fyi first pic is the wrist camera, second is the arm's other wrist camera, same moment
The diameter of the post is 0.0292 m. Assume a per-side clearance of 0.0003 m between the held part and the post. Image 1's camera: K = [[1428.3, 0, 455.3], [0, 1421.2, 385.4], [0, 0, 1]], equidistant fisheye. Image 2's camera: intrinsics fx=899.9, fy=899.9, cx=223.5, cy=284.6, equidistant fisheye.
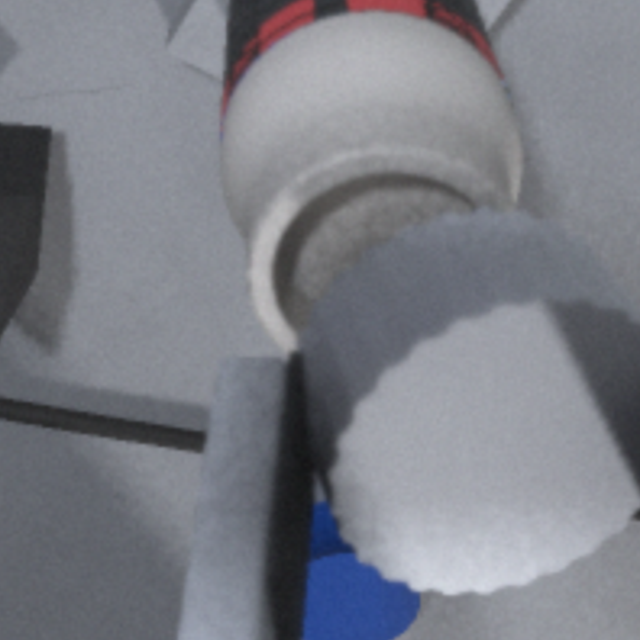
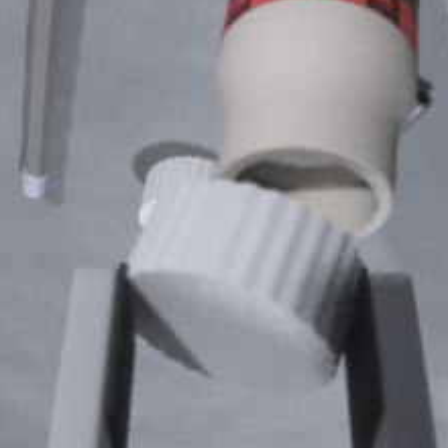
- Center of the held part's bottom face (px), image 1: (460, 359)
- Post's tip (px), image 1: (387, 274)
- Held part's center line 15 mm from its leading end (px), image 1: (512, 455)
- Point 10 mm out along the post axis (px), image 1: (395, 329)
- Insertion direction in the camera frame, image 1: [-0.12, -0.59, 0.80]
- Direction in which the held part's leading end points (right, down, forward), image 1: [-0.31, -0.58, 0.75]
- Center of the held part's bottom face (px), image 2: (257, 250)
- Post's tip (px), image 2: (303, 200)
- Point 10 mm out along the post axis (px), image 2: (297, 254)
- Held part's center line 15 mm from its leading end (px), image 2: (224, 335)
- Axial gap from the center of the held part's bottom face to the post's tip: 11.8 mm
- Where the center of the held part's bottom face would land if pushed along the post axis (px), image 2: (266, 186)
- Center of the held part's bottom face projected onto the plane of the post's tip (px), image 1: (446, 294)
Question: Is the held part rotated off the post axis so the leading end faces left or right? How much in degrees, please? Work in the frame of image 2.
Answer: Right, 11°
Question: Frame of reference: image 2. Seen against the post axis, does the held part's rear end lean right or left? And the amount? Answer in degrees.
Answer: Left, 11°
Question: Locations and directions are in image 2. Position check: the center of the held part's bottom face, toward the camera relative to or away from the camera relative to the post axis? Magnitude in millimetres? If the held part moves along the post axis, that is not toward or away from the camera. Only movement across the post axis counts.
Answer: Toward, 2.8 mm
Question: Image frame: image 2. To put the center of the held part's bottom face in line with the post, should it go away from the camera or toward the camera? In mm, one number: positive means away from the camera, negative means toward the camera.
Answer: 2.8
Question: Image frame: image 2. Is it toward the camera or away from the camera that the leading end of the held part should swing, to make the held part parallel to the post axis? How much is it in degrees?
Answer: Toward, 1°
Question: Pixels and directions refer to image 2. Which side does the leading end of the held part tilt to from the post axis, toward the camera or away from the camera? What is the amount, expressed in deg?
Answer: Away, 1°
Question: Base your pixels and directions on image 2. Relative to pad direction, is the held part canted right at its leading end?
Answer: Yes
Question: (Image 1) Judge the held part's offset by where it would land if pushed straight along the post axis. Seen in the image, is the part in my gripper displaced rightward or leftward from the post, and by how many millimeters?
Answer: Rightward, 5.6 mm
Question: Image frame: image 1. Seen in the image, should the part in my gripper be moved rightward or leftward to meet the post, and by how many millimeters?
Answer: Leftward, 5.6 mm
